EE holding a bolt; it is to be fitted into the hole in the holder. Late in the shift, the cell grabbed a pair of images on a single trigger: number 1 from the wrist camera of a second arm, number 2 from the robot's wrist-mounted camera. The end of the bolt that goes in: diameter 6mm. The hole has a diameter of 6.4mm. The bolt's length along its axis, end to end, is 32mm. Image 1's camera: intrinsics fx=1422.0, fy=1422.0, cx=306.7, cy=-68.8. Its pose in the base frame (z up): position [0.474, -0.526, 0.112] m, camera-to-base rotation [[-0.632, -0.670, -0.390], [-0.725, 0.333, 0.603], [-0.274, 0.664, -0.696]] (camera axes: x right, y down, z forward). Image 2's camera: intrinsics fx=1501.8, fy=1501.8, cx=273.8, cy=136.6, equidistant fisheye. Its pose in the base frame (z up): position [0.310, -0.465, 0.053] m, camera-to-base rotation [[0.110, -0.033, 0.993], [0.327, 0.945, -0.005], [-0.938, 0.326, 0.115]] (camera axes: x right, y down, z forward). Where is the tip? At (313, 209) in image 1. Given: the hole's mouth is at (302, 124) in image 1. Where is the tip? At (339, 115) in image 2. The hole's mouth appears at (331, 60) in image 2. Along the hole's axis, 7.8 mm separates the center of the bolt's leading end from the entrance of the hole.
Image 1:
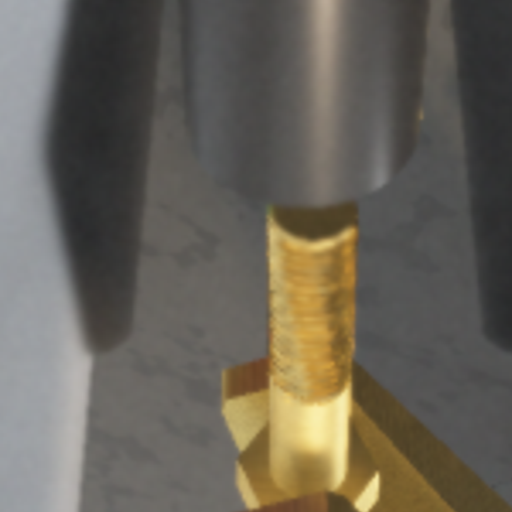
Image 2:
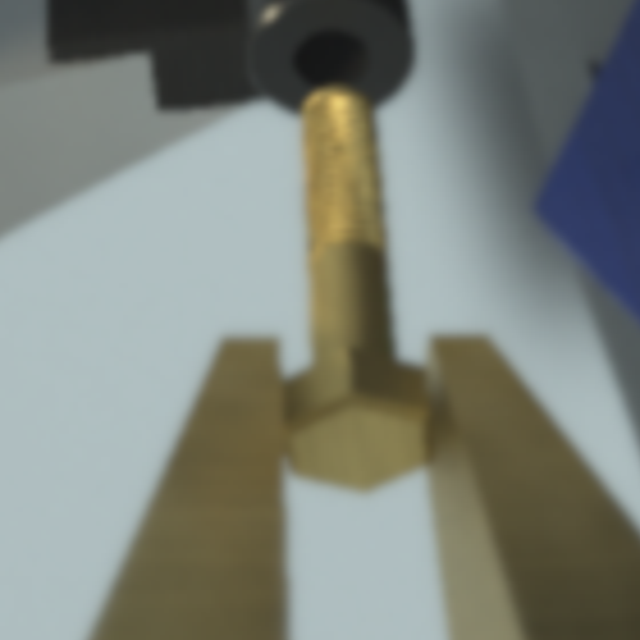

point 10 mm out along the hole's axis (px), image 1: (301, 236)
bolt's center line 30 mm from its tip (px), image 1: (307, 479)
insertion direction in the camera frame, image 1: [0.01, -0.80, -0.60]
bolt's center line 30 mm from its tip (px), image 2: (357, 423)
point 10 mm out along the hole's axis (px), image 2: (336, 141)
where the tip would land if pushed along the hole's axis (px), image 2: (335, 52)
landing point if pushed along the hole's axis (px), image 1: (315, 120)
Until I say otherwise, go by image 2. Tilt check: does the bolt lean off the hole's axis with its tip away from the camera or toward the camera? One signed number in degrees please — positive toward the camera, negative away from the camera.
0
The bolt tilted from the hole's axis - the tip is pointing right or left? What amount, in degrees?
0°
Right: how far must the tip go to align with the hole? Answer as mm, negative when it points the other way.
-0.4
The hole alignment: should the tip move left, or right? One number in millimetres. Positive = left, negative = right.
0.4
